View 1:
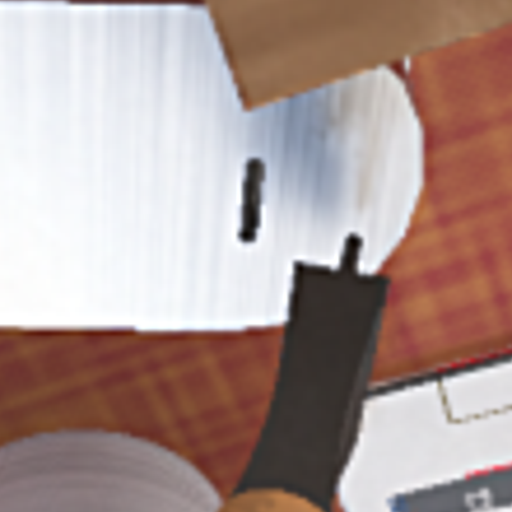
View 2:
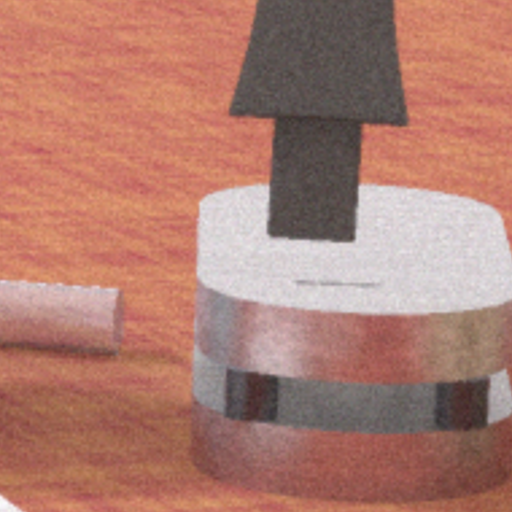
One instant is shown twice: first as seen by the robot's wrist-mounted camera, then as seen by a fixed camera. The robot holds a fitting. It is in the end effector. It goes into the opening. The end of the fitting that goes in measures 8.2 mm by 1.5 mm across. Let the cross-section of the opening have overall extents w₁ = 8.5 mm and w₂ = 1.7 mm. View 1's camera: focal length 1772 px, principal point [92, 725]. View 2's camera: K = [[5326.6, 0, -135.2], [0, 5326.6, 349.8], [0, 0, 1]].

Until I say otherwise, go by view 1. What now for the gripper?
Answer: Tilt the fitting's back end 12.3° right and 3.6° away from the camera, pivoting on its tip. Shift the fitting 7.4 mm left and 4.2 mm towards the camera. Then push it straight in.
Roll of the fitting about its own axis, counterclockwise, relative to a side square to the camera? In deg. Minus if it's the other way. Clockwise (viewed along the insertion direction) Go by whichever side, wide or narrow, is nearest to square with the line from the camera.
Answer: +3.5
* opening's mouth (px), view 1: [251, 202]
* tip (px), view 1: [348, 273]
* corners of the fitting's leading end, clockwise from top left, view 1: [346, 232], [364, 235], [349, 312], [332, 309]
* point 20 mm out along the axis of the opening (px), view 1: [261, 357]
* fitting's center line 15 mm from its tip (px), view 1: [319, 386]
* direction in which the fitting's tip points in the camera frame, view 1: [0.24, -0.74, 0.63]
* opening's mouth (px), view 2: [337, 283]
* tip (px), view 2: [310, 240]
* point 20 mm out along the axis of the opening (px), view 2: [347, 73]
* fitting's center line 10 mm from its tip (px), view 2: [317, 132]
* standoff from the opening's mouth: 5.5 mm
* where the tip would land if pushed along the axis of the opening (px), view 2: [308, 299]
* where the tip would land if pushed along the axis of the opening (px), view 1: [343, 233]
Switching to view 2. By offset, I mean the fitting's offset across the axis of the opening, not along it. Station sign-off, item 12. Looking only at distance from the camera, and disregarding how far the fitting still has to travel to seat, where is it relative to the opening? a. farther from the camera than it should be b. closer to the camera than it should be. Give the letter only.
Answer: b
